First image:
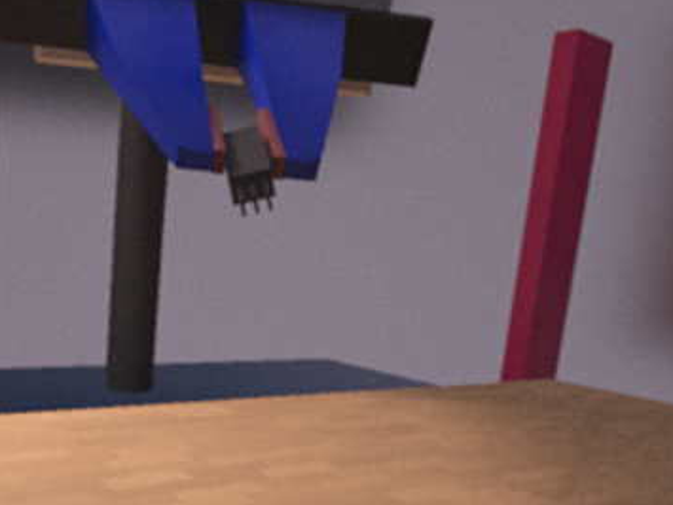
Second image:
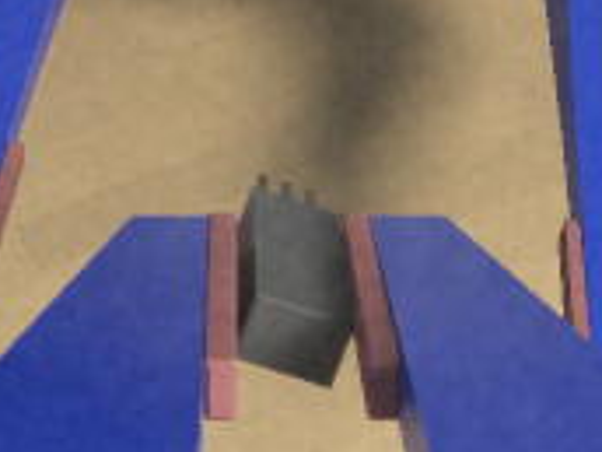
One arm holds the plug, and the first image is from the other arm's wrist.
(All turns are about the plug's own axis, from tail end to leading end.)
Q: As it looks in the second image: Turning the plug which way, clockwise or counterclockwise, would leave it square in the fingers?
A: counterclockwise
